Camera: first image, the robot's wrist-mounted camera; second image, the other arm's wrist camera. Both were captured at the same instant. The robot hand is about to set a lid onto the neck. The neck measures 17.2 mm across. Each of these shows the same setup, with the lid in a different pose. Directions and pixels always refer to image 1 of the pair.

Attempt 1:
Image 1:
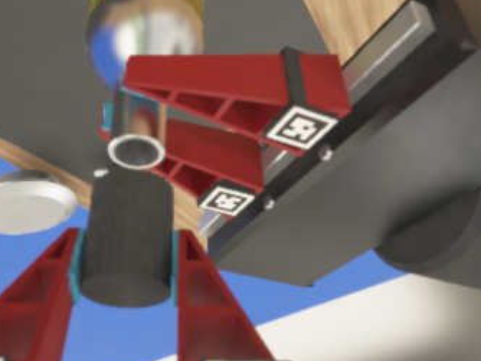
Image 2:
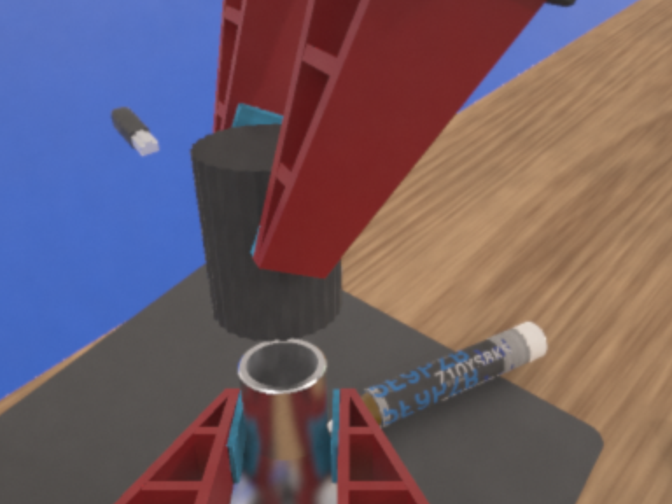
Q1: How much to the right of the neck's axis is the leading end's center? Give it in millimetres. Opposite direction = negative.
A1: 0.0
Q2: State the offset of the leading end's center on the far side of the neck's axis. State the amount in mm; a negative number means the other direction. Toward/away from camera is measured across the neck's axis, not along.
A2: 0.0
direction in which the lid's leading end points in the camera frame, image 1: [0.02, -0.80, 0.60]

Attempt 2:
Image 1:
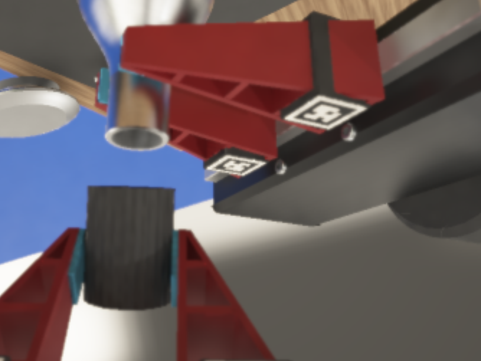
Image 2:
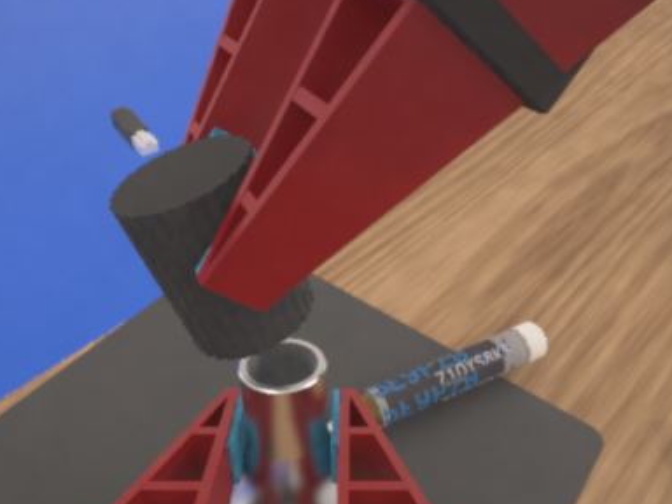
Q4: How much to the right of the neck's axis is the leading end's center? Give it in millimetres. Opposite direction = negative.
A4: -0.7
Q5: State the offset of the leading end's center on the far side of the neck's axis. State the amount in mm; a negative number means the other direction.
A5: +4.4
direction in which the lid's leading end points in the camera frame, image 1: [0.03, -1.00, 0.05]

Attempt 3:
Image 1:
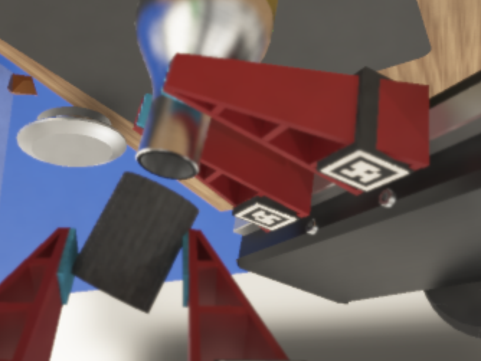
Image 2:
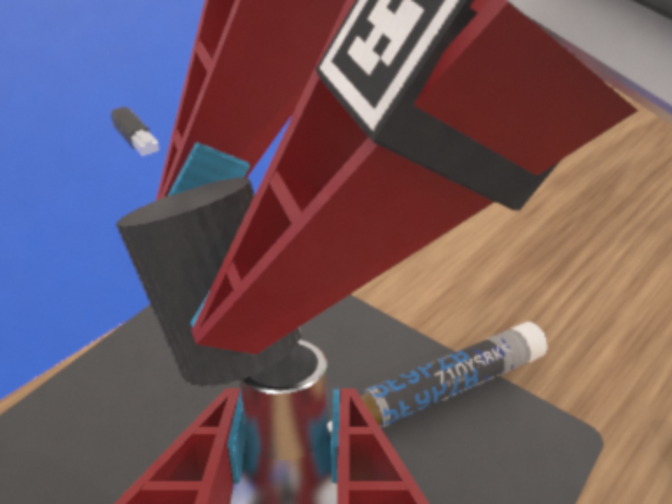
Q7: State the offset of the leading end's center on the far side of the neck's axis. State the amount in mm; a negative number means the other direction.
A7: +7.4
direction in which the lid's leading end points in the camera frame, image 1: [0.45, -0.86, 0.25]

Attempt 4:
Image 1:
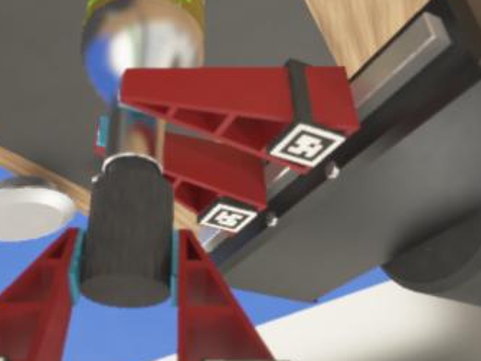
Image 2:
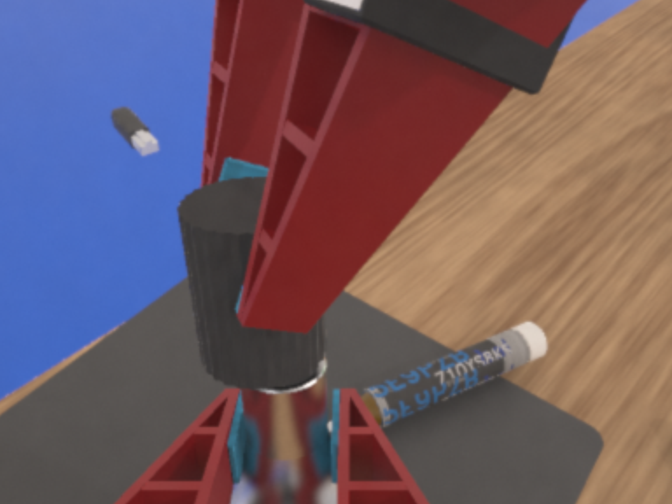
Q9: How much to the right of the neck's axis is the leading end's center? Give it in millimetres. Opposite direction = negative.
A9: +0.6
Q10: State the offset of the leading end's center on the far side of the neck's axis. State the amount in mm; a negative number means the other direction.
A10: +3.4
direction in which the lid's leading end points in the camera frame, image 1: [0.02, -0.80, 0.60]
